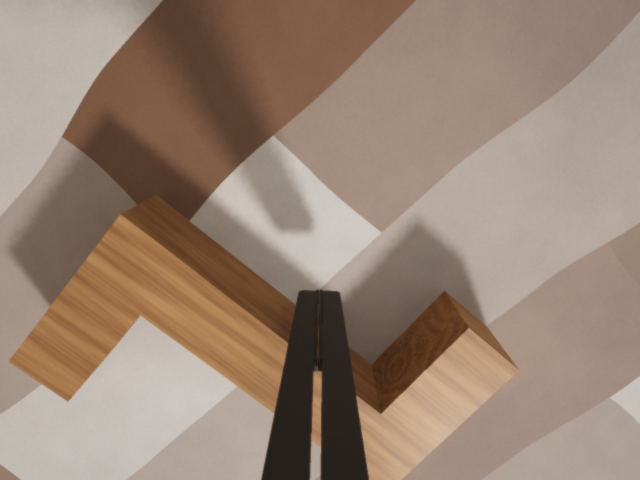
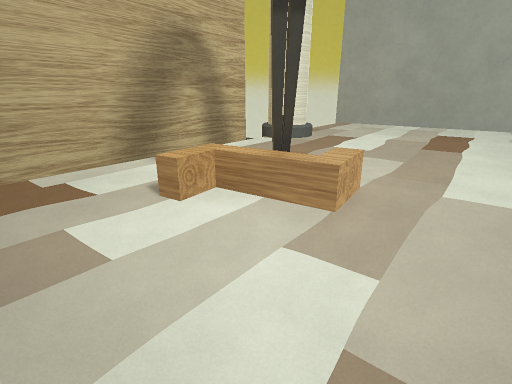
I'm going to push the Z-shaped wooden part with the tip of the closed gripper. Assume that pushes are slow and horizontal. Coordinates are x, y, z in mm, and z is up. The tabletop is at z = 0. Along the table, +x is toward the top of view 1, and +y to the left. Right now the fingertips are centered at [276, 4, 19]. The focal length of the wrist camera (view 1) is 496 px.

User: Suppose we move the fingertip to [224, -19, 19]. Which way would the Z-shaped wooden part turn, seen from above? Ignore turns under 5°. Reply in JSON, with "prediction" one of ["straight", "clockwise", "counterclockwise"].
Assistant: {"prediction": "clockwise"}
